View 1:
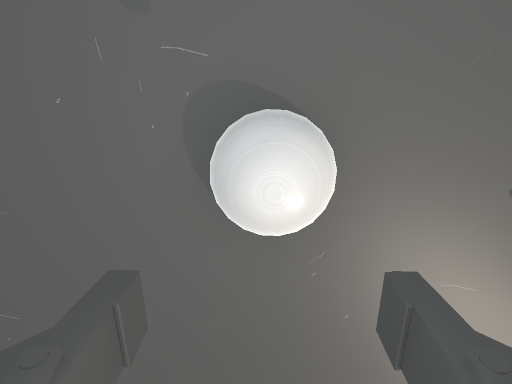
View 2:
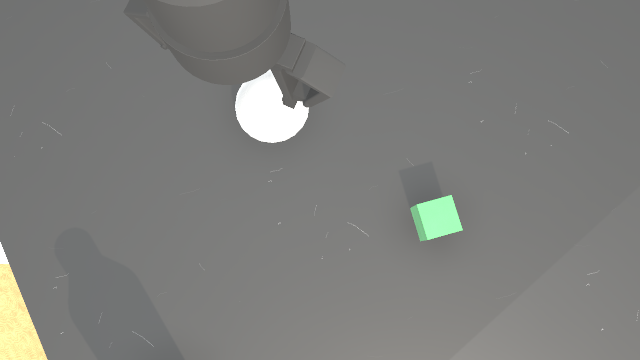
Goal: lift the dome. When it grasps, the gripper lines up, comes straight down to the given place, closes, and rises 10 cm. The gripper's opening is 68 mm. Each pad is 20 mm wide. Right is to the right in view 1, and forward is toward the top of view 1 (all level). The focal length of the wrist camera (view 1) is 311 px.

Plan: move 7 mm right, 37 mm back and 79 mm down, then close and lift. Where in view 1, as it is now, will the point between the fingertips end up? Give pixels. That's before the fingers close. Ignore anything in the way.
(273, 263)

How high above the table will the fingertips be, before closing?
20 mm

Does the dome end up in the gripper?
No
